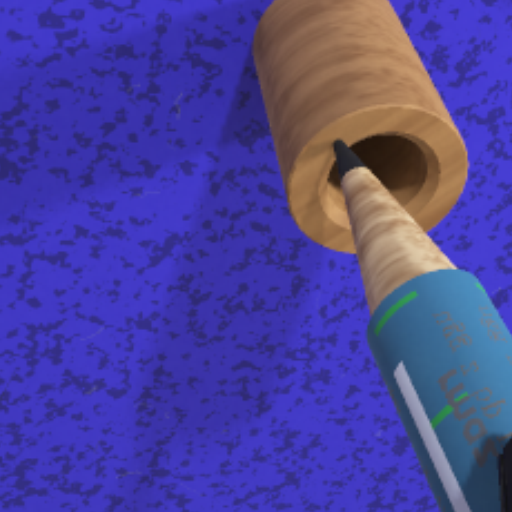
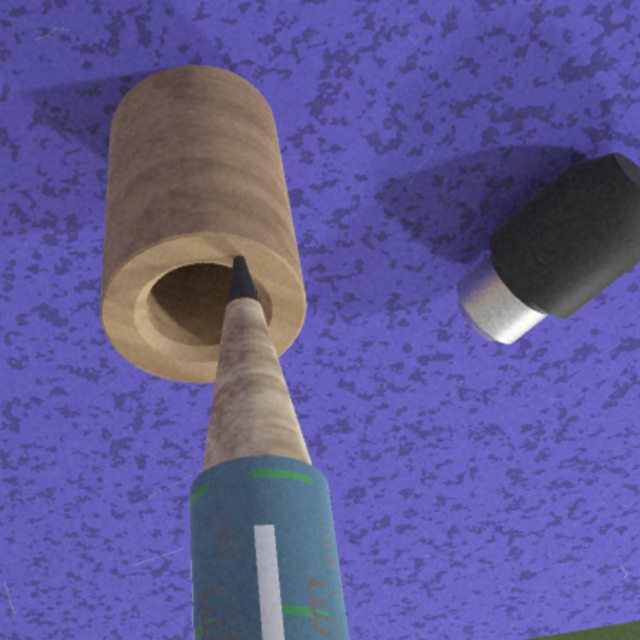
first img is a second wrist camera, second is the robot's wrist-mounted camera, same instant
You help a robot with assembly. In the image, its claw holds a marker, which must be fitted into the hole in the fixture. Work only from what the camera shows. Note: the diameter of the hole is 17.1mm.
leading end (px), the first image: (337, 143)
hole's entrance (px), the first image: (380, 183)
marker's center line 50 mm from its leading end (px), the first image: (470, 402)
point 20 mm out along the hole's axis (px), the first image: (411, 266)
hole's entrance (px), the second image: (203, 314)
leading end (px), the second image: (239, 259)
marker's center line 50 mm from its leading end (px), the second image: (268, 605)
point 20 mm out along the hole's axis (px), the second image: (209, 417)
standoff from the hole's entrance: 0.3 mm
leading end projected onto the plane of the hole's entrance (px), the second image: (239, 258)
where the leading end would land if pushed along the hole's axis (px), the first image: (337, 142)
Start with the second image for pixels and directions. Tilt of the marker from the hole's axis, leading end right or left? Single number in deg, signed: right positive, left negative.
1
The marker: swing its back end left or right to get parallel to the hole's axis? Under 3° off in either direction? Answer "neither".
neither
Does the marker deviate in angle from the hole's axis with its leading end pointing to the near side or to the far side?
near side
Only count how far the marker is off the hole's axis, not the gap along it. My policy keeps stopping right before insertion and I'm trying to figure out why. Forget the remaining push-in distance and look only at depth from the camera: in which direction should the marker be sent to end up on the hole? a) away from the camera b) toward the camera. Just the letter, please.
a
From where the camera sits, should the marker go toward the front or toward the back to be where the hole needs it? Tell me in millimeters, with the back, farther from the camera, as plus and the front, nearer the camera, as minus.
+10.3 mm
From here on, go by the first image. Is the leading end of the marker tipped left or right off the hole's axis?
left
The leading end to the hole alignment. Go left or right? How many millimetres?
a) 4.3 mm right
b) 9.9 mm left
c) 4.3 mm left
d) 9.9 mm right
a
